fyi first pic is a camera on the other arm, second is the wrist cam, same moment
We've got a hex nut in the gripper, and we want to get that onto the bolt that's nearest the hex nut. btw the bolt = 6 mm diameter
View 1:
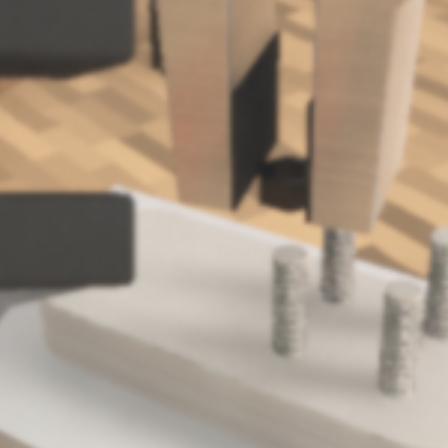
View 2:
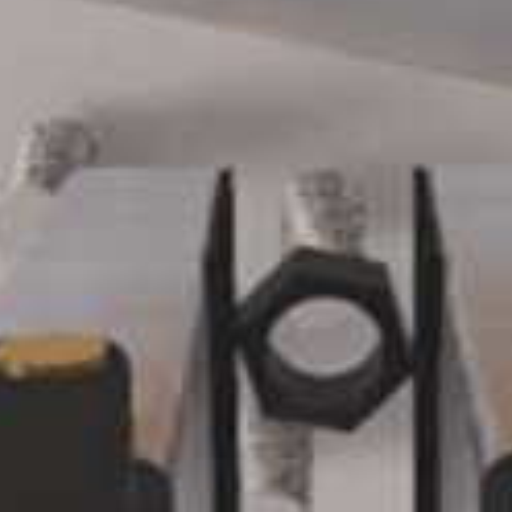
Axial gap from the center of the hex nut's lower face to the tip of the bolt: 11 mm
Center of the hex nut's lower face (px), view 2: [324, 322]
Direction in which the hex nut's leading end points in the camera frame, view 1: [0.08, 0.89, 0.45]
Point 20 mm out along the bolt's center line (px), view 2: [324, 392]
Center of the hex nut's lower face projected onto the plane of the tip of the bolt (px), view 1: [287, 257]
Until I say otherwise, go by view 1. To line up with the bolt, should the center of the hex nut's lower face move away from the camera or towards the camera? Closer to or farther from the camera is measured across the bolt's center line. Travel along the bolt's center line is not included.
Away
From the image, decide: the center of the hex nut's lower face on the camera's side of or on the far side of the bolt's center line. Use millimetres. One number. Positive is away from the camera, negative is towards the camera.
-1
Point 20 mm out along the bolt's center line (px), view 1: [292, 146]
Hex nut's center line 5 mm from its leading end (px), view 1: [289, 170]
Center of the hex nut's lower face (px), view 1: [289, 198]
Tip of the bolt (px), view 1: [290, 253]
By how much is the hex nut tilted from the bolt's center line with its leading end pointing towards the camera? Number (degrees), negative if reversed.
3
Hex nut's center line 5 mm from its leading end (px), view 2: [325, 353]
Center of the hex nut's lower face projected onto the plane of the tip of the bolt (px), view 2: [323, 268]
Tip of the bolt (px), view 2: [322, 287]
